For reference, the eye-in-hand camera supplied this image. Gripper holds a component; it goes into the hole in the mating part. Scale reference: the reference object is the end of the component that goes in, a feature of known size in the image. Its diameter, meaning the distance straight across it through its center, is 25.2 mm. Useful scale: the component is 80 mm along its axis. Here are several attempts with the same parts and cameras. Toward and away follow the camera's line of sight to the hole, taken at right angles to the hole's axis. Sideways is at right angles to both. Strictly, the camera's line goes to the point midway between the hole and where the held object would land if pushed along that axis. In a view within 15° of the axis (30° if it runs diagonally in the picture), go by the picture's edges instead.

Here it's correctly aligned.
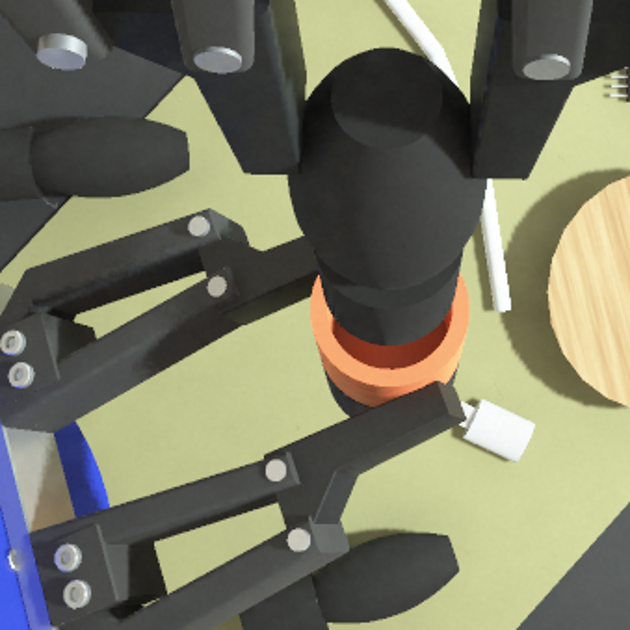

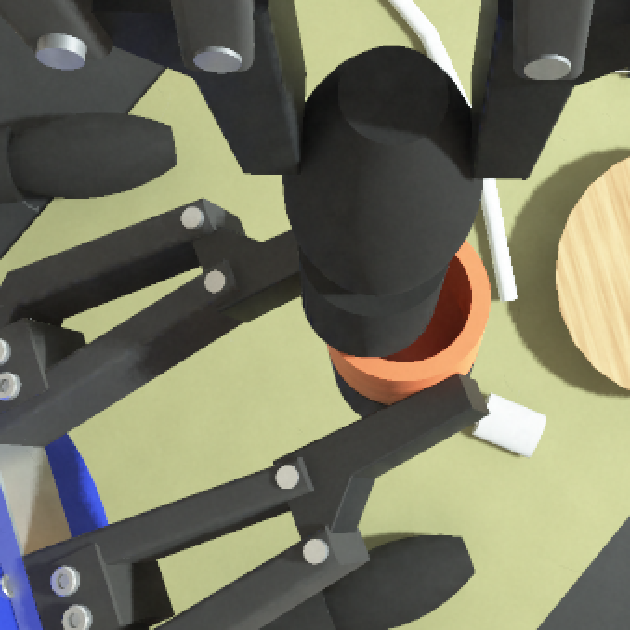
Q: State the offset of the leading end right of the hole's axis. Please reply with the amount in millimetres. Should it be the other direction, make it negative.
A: -6.6

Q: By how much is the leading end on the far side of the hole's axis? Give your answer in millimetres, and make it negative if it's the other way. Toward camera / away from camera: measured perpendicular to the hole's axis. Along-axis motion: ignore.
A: 0.3

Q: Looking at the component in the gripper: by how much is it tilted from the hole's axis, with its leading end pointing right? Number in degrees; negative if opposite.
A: -3

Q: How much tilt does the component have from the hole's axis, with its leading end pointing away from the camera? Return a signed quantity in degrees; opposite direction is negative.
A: -2
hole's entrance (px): (404, 296)
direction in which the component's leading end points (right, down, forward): [-0.08, 0.33, 0.94]
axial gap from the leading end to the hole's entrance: 1.0 mm

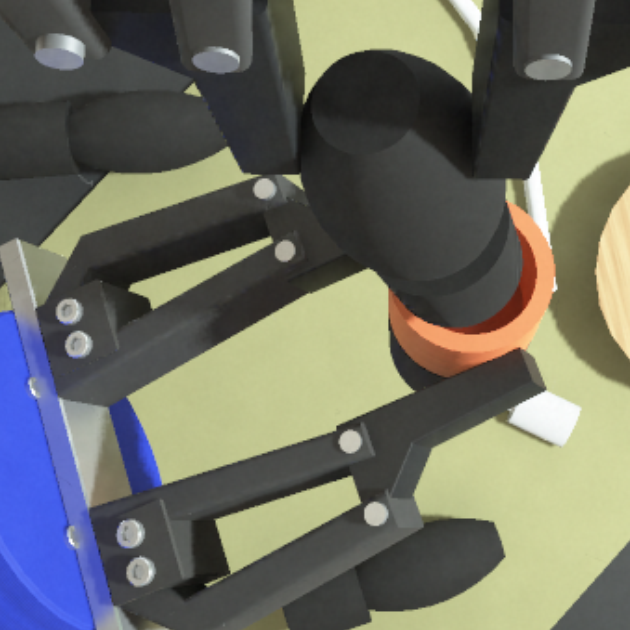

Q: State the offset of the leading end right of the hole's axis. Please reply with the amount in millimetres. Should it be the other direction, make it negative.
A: -3.1

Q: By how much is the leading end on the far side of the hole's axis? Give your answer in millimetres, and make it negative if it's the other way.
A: -1.4

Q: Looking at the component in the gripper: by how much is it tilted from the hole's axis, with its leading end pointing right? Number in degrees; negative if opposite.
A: 10

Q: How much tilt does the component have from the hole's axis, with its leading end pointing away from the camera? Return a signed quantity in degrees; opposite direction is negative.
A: 5
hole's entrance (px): (471, 270)
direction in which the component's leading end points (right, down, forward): [0.17, 0.24, 0.96]
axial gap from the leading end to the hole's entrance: 7.2 mm

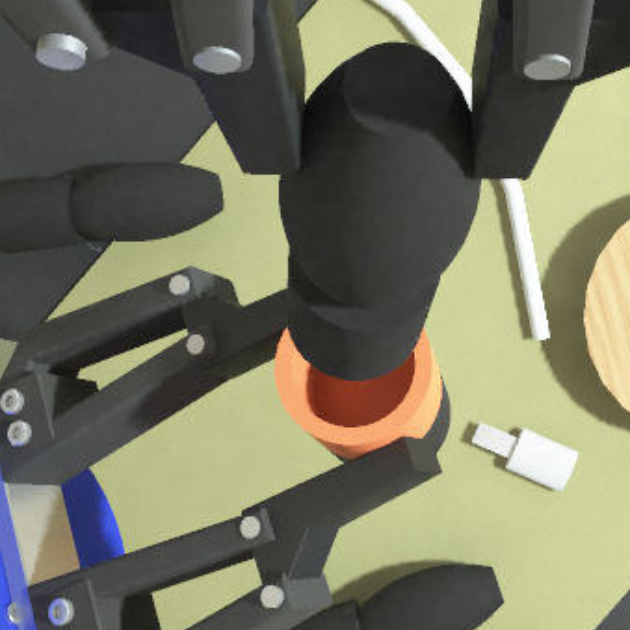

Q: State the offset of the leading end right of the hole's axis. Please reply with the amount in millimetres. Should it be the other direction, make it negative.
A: 3.8

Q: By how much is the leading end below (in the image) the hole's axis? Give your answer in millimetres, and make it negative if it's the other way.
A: -3.8

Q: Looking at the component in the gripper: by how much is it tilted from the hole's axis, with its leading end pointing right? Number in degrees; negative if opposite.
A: -12

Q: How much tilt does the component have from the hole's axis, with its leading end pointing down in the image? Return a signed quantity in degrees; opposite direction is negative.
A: 6
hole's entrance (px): (352, 365)
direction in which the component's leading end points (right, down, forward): [-0.12, 0.39, 0.91]

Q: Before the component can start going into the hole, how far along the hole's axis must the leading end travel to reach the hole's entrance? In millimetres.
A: Can't tell exactly from nearly end-on: roughly 3 to 28 mm. A look from the side would help.

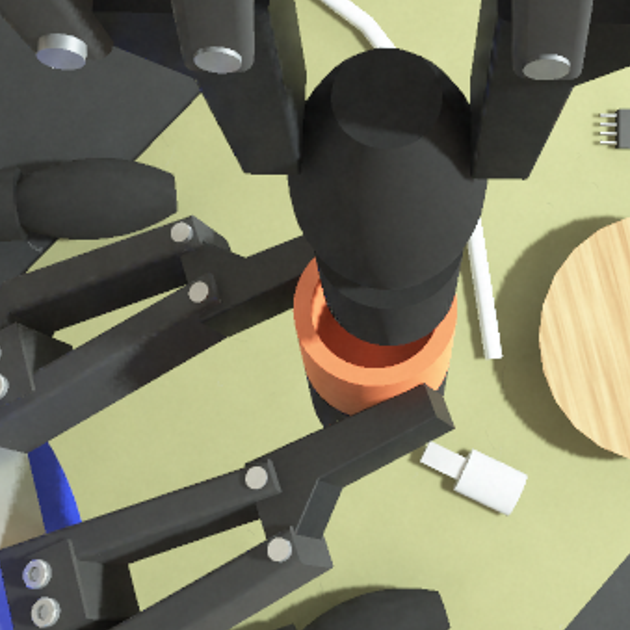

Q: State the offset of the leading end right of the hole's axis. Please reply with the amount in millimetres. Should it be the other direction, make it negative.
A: 2.8

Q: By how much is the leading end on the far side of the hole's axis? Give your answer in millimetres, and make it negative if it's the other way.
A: 0.2

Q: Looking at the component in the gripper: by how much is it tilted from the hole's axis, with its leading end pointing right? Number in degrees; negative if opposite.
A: 0

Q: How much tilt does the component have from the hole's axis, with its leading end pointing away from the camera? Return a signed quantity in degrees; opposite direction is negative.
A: 5
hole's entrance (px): (375, 306)
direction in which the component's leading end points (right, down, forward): [-0.02, 0.29, 0.96]
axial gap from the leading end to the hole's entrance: 12.8 mm

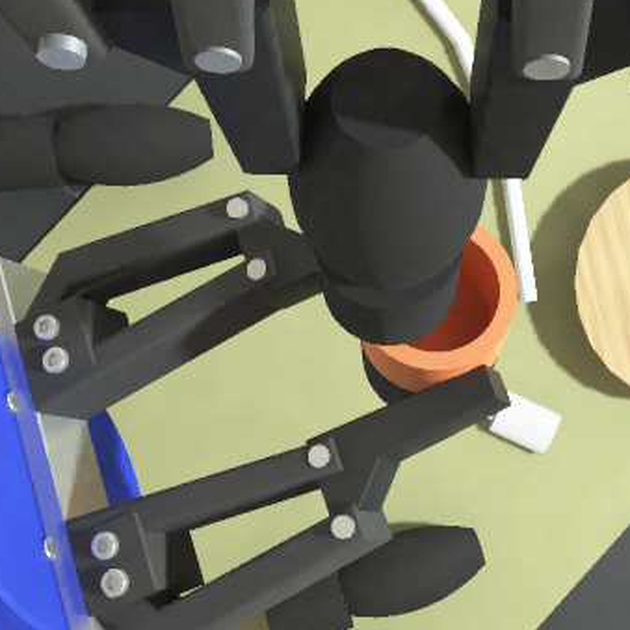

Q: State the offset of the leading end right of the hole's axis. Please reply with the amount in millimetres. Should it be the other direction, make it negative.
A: -9.1

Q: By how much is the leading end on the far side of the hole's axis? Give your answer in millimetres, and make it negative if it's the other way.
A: -2.6

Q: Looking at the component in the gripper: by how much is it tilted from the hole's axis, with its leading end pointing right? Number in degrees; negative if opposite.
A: 0

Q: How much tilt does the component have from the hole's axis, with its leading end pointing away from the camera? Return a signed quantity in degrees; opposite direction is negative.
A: 0
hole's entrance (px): (436, 289)
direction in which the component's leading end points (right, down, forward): [-0.02, 0.29, 0.96]
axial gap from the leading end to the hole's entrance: 12.7 mm

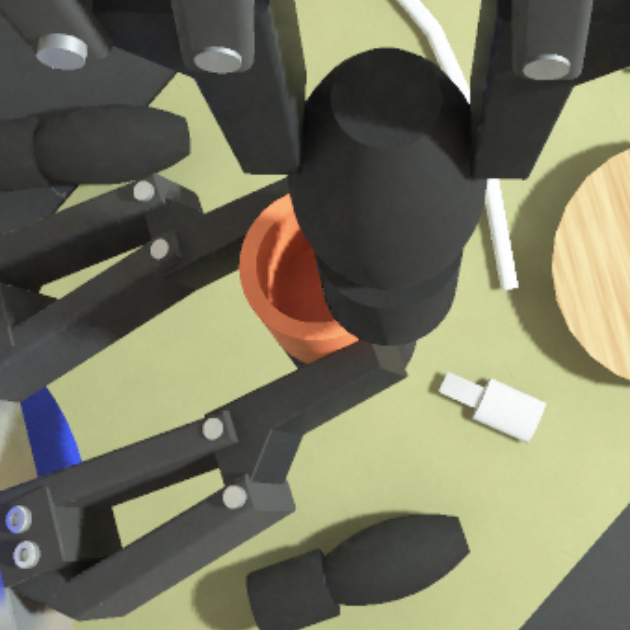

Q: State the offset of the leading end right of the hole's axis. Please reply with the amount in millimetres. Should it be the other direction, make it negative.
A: 11.3

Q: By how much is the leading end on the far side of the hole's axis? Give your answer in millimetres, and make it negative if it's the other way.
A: -13.8

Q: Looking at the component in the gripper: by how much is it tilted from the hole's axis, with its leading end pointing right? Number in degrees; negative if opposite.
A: -4

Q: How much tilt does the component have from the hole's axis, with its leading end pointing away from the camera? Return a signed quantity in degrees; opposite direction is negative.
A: 2
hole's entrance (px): (318, 261)
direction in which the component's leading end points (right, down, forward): [-0.02, 0.29, 0.96]
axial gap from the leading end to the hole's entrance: 13.5 mm

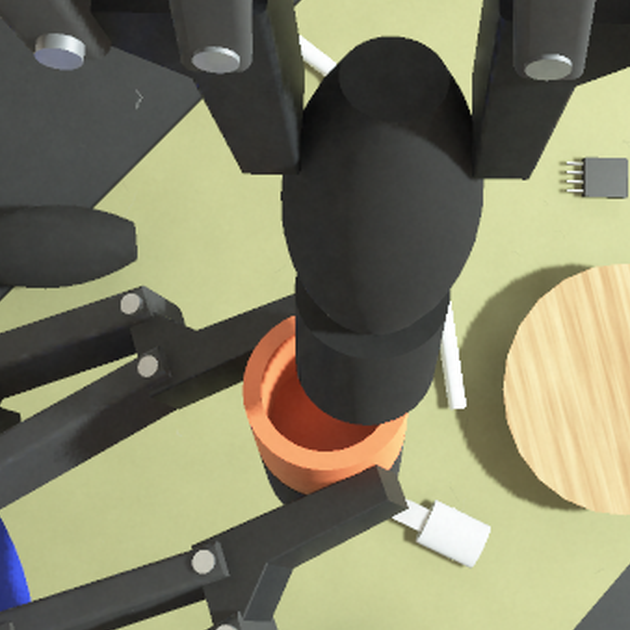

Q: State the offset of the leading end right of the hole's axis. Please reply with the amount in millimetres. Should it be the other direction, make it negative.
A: 7.4

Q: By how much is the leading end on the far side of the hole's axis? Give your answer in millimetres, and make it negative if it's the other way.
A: -0.6

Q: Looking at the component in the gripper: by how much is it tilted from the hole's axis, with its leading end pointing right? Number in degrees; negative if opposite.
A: -3

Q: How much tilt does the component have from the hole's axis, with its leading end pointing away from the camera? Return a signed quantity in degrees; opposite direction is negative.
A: -8
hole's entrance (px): (327, 387)
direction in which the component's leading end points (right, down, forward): [-0.09, 0.51, 0.86]
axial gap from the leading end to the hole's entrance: 15.7 mm
